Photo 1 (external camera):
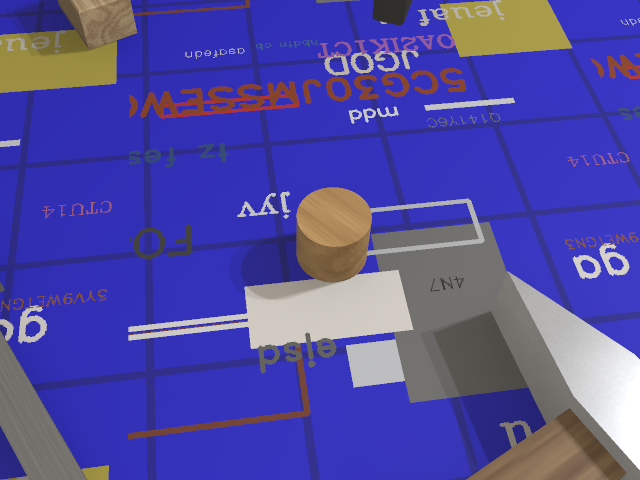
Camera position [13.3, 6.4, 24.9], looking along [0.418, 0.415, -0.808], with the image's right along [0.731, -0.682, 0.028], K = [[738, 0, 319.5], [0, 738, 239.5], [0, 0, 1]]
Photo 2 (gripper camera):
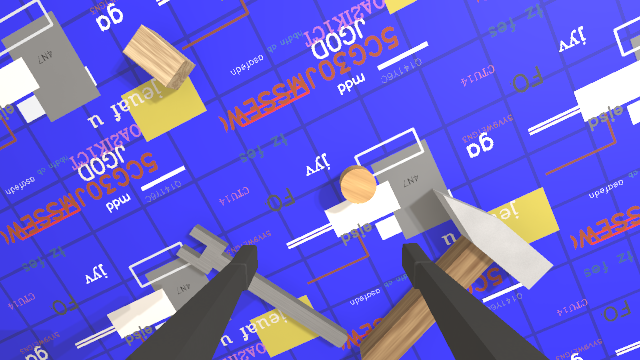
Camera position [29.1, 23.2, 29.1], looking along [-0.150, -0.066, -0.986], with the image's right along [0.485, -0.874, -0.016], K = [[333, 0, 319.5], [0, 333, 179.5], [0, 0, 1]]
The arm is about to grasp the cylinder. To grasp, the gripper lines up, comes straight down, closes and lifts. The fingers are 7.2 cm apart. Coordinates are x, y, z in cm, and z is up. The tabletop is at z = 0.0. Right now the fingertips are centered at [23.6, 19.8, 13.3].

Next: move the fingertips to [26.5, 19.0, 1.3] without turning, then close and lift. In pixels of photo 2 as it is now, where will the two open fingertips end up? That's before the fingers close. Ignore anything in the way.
[310, 176] and [395, 175]

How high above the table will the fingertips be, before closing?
1.3 cm

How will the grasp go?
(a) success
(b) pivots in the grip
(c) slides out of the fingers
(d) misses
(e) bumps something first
a

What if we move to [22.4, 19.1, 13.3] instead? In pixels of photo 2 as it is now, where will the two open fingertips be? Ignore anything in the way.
[260, 282] and [402, 281]

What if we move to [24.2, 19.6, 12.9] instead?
[269, 244] and [410, 242]

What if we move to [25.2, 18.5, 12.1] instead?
[298, 233] and [434, 232]

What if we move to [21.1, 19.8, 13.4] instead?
[235, 297] and [377, 295]

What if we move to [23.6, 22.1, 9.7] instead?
[236, 216] and [356, 214]

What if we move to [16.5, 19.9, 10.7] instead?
[213, 334] and [330, 333]

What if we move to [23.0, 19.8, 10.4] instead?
[263, 245] and [385, 244]

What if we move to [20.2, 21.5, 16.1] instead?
[175, 327] and [341, 326]
